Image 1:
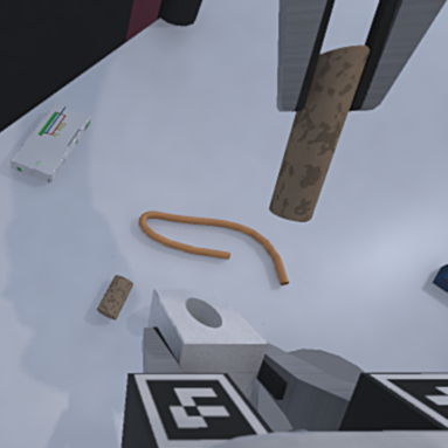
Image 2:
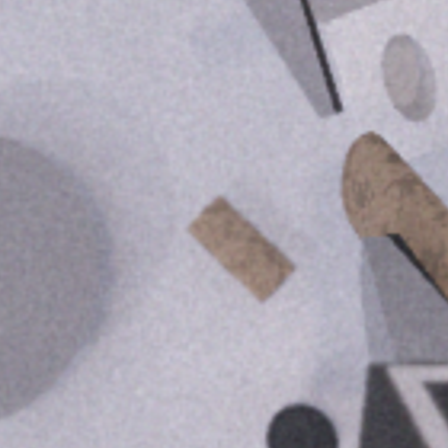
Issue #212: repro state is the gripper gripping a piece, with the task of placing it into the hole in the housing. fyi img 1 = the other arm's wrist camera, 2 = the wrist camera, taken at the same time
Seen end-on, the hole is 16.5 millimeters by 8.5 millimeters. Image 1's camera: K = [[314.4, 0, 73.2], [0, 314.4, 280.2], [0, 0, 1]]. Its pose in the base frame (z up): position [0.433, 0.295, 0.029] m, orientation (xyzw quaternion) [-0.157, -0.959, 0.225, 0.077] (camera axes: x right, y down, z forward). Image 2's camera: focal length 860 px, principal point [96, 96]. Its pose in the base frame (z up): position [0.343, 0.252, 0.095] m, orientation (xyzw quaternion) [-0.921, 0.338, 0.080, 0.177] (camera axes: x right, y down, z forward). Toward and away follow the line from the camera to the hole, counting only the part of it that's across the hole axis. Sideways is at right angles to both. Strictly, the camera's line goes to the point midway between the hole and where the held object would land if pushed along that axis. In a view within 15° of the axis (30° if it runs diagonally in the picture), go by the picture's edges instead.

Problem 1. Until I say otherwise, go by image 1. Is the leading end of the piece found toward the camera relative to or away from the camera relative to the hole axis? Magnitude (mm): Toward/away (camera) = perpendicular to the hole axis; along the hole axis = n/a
9 mm away

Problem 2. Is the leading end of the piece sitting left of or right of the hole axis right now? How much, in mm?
14 mm right

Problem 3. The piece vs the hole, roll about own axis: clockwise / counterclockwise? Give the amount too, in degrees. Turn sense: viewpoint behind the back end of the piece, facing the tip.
16° clockwise

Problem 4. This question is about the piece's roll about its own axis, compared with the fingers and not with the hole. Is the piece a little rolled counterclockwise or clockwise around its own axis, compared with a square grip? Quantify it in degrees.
7° counterclockwise
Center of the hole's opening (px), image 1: [202, 311]
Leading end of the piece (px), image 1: [288, 214]
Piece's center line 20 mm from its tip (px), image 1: [316, 125]
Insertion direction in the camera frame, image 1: [-0.02, 0.90, 0.43]
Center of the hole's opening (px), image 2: [409, 78]
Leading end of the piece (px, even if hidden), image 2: [368, 184]
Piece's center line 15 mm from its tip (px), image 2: [407, 234]
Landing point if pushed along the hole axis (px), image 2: [317, 118]
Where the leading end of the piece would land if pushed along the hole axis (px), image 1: [258, 310]
